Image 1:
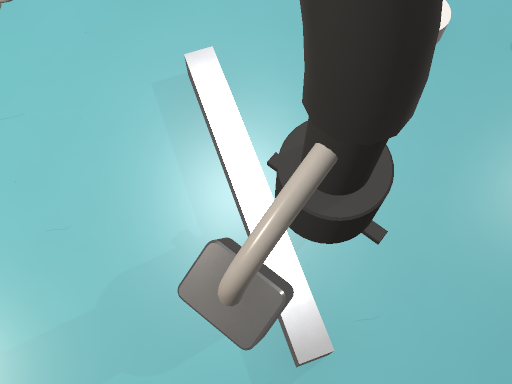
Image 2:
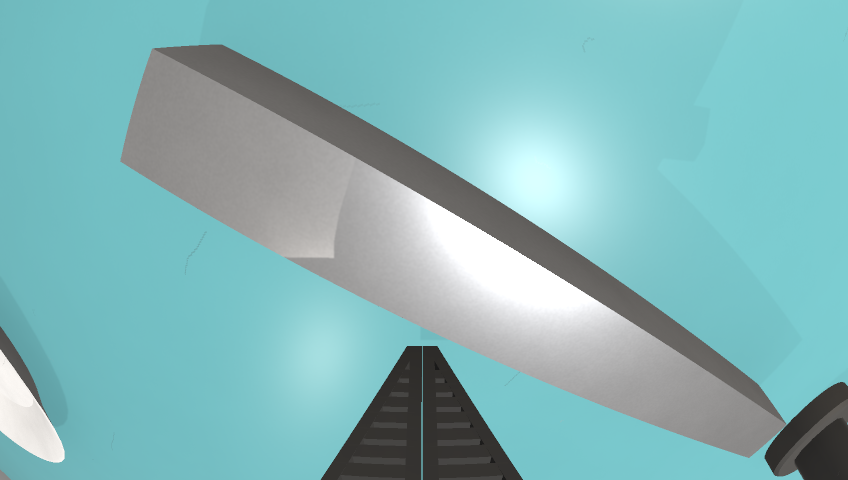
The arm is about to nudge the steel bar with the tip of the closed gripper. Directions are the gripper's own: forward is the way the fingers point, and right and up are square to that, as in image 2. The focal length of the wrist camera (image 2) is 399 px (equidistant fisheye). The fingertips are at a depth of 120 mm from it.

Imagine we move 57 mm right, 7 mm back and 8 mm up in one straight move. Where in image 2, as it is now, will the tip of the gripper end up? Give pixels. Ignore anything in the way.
(608, 353)

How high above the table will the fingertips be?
17 mm

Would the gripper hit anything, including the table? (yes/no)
yes

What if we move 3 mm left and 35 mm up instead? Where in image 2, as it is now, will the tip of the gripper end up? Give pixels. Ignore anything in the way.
(409, 267)

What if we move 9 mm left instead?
(392, 364)

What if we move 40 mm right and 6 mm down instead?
(542, 374)

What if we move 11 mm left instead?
(386, 364)
